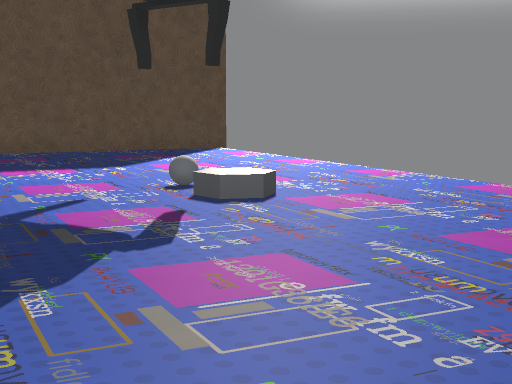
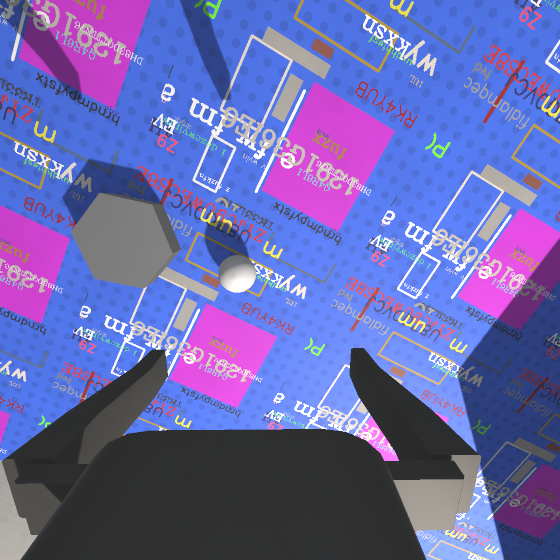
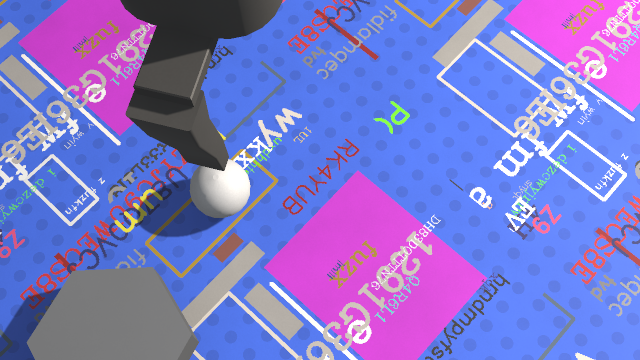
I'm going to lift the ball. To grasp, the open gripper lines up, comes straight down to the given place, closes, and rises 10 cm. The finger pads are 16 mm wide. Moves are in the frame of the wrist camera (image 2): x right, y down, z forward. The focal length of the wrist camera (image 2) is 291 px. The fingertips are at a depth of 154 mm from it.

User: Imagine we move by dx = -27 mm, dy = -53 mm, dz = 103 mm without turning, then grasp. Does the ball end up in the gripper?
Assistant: Yes.

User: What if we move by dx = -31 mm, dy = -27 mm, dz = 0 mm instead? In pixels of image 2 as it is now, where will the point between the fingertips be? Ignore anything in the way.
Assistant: (199, 312)

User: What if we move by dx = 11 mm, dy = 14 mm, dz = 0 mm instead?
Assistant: (280, 388)
